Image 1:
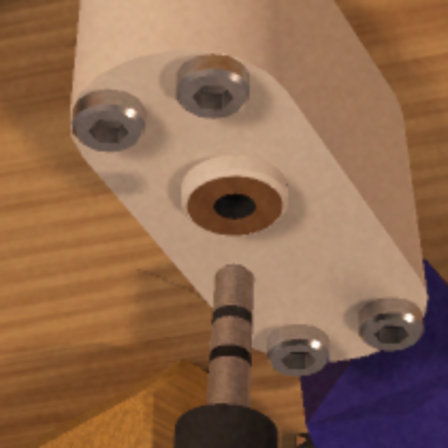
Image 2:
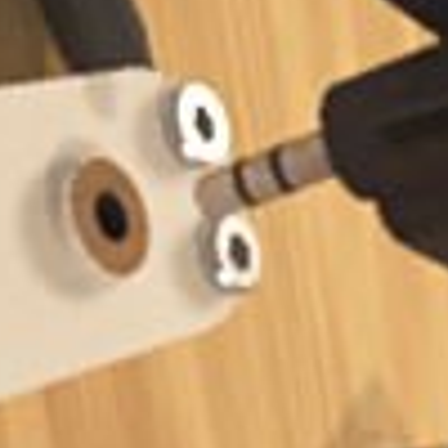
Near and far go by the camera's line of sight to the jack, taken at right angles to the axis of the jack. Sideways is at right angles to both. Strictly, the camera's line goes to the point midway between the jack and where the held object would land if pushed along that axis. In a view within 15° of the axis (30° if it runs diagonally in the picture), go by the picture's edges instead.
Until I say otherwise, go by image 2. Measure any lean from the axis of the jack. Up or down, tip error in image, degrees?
Down 3°
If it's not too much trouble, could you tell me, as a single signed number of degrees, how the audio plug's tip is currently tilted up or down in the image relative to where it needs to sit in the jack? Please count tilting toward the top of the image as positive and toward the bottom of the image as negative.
-3°
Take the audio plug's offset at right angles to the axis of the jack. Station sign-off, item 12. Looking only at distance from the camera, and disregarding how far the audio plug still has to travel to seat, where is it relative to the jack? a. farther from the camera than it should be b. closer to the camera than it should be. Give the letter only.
a
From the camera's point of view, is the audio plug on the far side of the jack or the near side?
The far side
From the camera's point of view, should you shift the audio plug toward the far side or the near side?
The near side
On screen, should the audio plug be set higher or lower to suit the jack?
higher
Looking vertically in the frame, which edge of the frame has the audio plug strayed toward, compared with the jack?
The bottom edge
